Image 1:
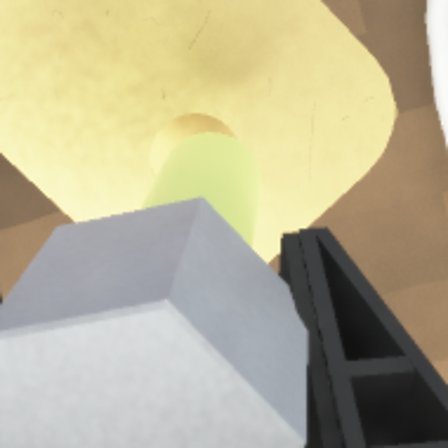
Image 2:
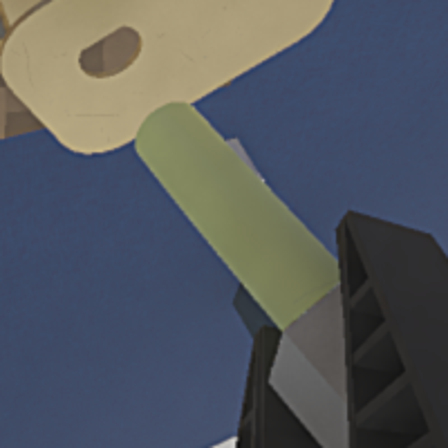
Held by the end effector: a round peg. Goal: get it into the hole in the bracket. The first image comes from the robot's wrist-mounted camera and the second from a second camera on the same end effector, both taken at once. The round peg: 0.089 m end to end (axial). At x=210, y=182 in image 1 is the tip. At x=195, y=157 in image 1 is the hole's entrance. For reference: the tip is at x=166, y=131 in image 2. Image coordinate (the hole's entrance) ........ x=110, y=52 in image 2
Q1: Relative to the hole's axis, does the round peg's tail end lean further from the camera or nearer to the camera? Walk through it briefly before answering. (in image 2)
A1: If it were straight, the round peg would be seen about 55° from end-on
It's seen about 49° from end-on
Its tail end leans 55 - 49 = 6° nearer to the camera, so its tip points further from the camera
Answer: nearer
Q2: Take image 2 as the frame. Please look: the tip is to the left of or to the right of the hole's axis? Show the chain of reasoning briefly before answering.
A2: Tip at x=166, y=131, hole at x=110, y=52
Gap along the axis ≈ 27.0 mm
Pushed straight in, it lands at x=123, y=53
Its miss has a component of 11.1 px to the right
Scale that way ≈ 4.12 px/mm
Offset = 11.1 / 4.12 = 2.7 mm
Answer: right
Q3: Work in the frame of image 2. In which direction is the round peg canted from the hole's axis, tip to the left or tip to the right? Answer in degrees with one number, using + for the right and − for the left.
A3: -8
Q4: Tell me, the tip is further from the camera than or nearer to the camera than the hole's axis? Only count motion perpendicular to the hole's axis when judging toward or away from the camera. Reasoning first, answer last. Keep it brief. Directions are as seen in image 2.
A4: Image 2: tip at x=166, y=131, hole at x=110, y=52
Image 1: tip at x=210, y=182, hole at x=195, y=157
Let g be the gap along the axis, d the offset away from image 2's camera, and s the offset to the right in image 2
s ≈ 2.7 mm
In image 2 it looks 21.5 mm out along the axis: 0.73 g + 0.68 d - 0.01 s = 21.5
In image 1 it looks 1.3 mm across the axis (right is positive): 0.91 d - 0.42 s = 1.3
Solving: g = 27.0 mm, d = 2.7 mm
Answer: further
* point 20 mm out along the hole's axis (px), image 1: x=204, y=191
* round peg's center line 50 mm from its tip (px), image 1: x=172, y=299
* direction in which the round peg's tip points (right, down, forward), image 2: [-0.63, -0.63, 0.46]
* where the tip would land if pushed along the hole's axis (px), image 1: x=196, y=137
